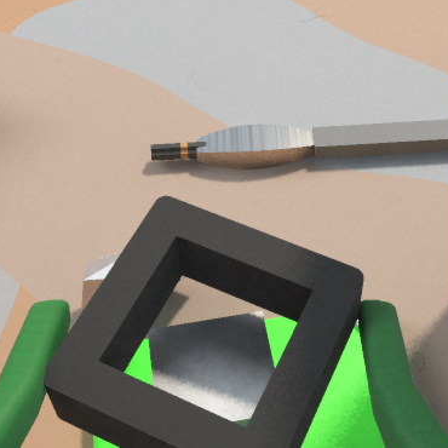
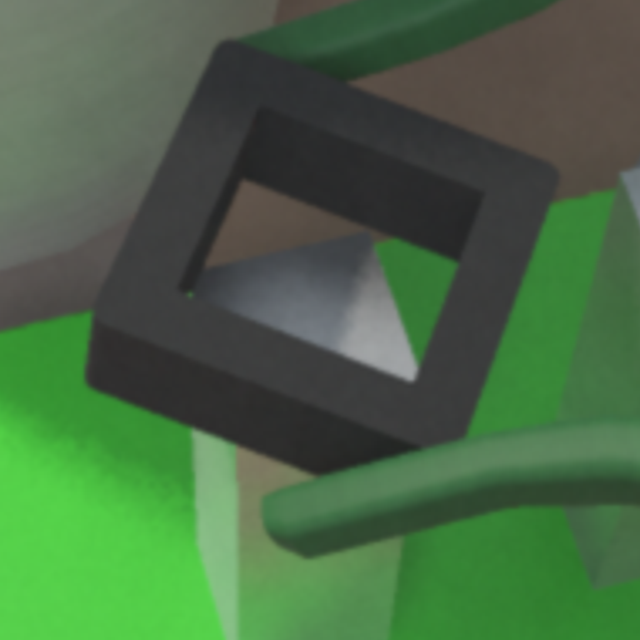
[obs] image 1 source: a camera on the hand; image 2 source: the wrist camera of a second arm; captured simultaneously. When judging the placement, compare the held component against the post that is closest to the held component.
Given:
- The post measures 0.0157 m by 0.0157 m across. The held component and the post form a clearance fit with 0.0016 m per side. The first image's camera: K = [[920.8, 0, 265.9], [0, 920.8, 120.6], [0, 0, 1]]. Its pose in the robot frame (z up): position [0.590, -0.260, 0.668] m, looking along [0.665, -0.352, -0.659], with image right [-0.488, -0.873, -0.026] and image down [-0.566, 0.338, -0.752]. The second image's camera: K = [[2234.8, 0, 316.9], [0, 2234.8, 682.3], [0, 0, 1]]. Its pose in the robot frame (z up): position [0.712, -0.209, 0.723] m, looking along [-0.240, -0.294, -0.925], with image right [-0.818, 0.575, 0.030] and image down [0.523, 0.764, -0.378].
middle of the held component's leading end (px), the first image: [212, 361]
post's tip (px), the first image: [213, 369]
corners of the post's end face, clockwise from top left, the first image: [147, 329], [262, 310], [284, 412], [157, 434]
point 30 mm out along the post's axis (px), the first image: [195, 209]
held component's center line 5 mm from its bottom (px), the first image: [210, 342]
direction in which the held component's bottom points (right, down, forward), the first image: [0.01, 0.65, 0.76]
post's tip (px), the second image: [303, 331]
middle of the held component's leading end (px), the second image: [313, 310]
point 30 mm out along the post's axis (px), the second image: [314, 103]
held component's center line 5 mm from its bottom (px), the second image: [324, 274]
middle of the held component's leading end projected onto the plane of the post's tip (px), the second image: [312, 328]
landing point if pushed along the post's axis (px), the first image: [214, 374]
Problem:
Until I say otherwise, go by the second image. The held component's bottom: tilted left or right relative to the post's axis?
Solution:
left
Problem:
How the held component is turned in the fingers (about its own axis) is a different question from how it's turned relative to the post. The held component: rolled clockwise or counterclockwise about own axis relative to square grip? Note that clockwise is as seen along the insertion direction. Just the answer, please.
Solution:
clockwise
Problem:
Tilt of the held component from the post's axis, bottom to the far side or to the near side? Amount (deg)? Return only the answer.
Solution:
near side, 2°
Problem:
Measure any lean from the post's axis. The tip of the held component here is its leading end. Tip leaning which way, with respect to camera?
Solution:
Toward the camera.
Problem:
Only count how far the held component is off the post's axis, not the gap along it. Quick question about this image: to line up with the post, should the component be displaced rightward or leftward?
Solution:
It should be displaced leftward.
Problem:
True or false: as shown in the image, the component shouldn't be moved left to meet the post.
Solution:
False
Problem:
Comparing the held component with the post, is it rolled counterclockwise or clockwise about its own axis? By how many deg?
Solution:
clockwise, 35°
